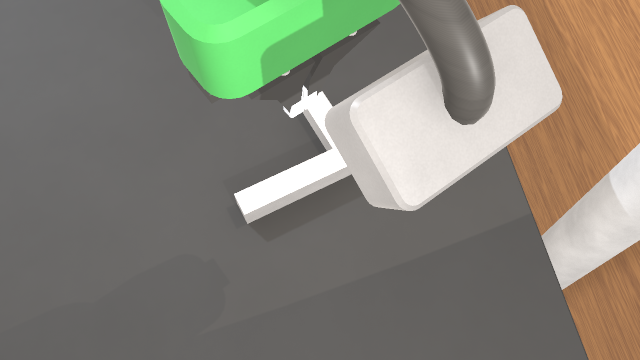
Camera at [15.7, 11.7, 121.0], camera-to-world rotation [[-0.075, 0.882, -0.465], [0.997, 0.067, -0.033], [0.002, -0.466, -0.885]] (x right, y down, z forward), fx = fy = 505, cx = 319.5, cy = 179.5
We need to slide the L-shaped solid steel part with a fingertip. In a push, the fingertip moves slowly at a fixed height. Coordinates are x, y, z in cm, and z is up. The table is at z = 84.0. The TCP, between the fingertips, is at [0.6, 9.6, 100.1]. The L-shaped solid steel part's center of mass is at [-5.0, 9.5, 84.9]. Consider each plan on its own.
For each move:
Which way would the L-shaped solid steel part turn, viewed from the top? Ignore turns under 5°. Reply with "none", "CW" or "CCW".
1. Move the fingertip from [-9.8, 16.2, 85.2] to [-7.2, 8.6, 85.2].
CCW
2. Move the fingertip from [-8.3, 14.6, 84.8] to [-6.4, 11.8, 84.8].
none
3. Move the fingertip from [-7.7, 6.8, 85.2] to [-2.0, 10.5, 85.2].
CCW
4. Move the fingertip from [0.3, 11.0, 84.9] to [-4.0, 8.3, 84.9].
CW
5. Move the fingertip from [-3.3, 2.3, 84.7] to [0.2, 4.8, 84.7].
CCW
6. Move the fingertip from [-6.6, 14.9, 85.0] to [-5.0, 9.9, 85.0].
none
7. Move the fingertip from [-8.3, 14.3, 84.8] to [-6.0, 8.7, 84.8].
CCW
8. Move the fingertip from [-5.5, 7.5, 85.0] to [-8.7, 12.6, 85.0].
CW
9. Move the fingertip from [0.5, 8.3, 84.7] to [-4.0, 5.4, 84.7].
CW
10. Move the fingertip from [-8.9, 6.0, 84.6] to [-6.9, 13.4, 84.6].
CW
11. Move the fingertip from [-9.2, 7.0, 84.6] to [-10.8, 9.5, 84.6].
CW
